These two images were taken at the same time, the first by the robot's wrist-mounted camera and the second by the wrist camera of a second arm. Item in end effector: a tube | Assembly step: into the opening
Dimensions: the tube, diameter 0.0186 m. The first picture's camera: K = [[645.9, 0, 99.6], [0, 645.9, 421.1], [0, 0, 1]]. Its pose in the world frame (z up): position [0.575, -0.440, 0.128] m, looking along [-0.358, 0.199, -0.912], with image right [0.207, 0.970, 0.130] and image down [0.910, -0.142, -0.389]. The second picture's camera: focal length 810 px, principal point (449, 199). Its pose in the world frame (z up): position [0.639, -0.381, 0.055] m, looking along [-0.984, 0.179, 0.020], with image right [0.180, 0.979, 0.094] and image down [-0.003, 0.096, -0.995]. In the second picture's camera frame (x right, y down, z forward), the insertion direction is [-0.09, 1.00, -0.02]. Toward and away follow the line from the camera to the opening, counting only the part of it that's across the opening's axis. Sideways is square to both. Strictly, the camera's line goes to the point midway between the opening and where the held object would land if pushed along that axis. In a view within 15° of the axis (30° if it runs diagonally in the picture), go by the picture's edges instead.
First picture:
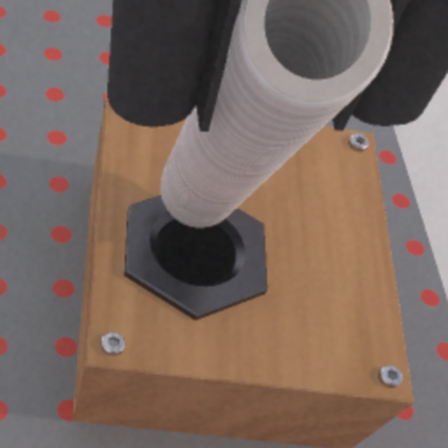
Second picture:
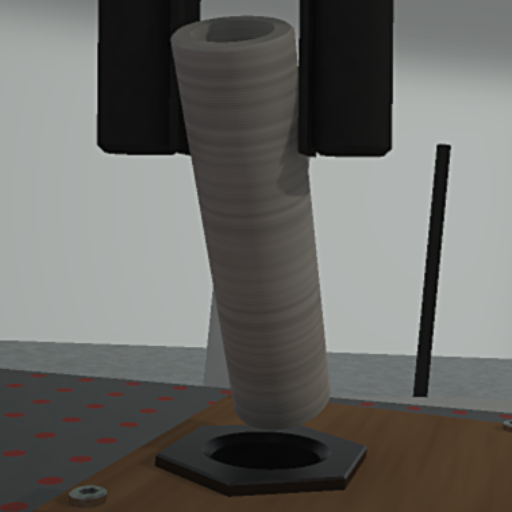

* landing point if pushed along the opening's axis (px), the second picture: (278, 432)
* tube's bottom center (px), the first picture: (200, 185)
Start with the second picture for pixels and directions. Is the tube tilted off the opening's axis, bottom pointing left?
no
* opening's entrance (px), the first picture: (197, 245)
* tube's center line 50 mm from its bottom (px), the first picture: (263, 98)
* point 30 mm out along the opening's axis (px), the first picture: (240, 144)
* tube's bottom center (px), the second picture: (282, 396)
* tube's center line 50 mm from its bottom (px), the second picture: (250, 162)
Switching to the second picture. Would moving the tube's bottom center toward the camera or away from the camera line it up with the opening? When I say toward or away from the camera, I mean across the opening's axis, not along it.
toward
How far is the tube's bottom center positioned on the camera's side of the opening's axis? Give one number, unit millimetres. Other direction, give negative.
-11.1
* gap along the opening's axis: 7.0 mm
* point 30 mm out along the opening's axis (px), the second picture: (283, 283)
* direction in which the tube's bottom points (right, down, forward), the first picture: [-0.04, -0.10, 0.99]
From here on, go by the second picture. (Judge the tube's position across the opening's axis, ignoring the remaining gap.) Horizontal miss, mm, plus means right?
1.8 mm
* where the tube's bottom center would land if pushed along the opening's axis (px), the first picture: (192, 207)
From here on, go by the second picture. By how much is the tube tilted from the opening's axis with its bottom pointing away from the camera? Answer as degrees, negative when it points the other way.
27
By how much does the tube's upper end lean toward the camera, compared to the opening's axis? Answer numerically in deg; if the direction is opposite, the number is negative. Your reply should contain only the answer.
27
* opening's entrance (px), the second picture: (267, 449)
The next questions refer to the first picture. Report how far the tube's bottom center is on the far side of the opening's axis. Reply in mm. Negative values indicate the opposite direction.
10.3
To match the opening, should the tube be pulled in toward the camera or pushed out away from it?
Pulled in
